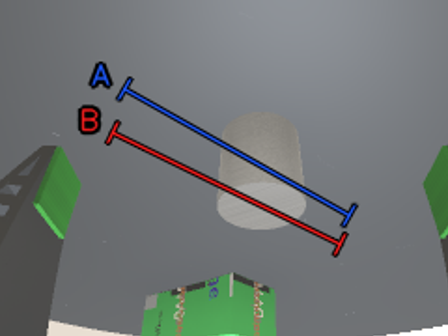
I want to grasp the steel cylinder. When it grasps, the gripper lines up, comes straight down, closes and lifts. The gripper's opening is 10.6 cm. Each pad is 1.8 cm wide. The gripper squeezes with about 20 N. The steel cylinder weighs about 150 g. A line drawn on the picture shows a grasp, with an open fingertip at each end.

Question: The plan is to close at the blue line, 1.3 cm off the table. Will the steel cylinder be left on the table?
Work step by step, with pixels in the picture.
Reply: Open fingertips: [124, 89] and [349, 215]
Way in: clear.
The fingers overlap it by 1.7 cm from their tips.
Width at the pads: 2.8 cm
Once gripped, the pads press on it head-on.
Weight: about 150 g
Center of mass: [260, 171], 0.0 cm horizontally from the middle of where it's gripped
The pads can hold that.
Answer: No
